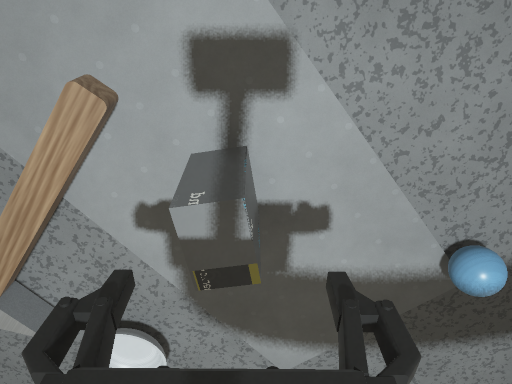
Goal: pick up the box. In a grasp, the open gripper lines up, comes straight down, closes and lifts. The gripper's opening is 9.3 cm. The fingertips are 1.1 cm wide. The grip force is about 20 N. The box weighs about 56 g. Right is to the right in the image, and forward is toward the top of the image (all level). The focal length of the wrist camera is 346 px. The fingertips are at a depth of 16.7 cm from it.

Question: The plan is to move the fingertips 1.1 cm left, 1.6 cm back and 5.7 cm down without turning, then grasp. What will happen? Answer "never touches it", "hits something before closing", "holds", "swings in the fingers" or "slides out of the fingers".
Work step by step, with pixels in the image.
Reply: Open fingertips: [147, 233] and [290, 235]
Their height above the table: 6.3 cm
Way in: clear.
The fingers overlap it by 1.6 cm from their tips.
Width at the pads: 4.5 cm
Once gripped, the pads press on it about 10° from head-on.
Weight: about 56 g
Center of mass: [223, 213], 0.1 cm horizontally from the middle of where it's gripped
The pads can hold that.
Answer: holds

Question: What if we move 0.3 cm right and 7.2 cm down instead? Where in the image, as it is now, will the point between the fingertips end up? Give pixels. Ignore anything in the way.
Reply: [241, 202]

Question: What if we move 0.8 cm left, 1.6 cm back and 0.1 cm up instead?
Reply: [215, 303]
